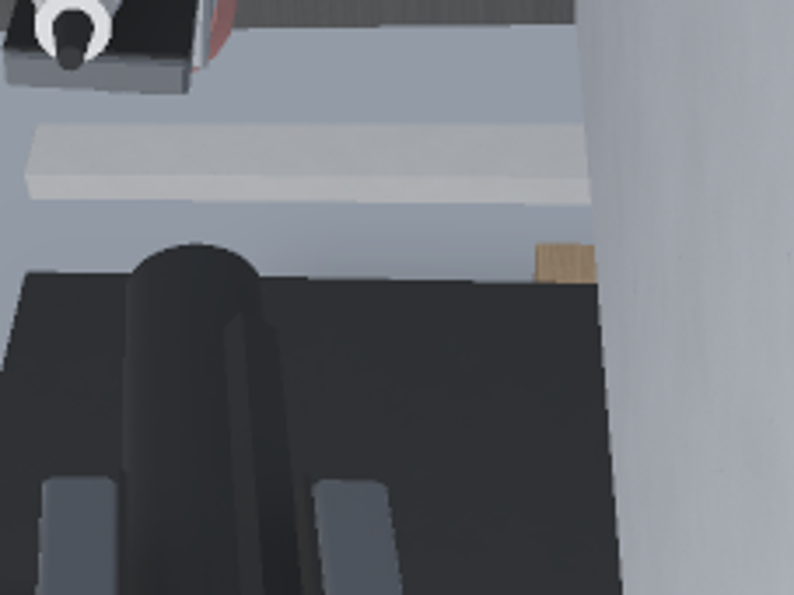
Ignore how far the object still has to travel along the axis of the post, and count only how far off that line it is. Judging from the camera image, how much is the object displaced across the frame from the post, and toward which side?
12.5 mm toward the right
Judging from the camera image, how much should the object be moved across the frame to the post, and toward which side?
12.5 mm toward the left
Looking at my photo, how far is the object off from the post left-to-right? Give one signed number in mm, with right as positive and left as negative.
+12.5 mm
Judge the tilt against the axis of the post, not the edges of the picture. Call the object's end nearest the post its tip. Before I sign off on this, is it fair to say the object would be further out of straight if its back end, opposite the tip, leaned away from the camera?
Yes
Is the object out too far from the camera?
Yes
